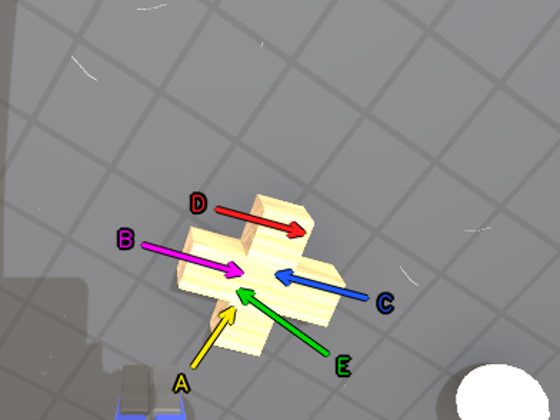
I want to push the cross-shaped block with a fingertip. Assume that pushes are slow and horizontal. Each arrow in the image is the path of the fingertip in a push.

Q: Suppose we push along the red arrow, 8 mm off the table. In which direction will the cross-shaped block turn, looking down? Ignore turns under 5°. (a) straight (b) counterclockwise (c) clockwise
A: c
